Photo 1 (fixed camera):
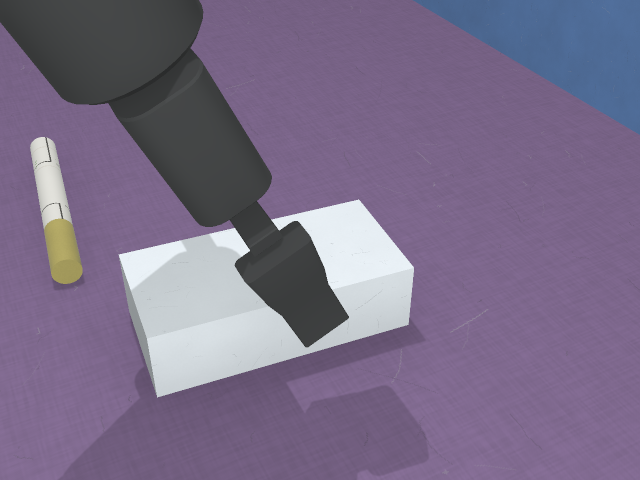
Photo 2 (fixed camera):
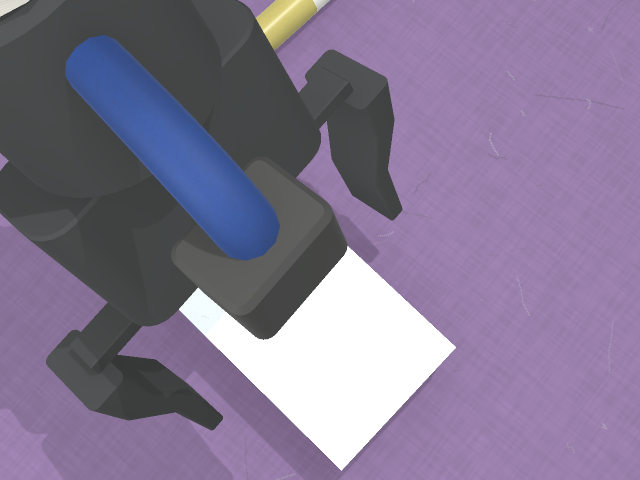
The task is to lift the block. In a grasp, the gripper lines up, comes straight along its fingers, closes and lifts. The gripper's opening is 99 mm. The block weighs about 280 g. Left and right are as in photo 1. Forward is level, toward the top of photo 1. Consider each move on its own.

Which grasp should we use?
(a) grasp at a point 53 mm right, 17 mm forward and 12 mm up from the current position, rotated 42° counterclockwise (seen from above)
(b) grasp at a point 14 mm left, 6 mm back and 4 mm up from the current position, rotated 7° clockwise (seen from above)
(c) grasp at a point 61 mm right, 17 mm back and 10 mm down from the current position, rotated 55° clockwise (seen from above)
(b)
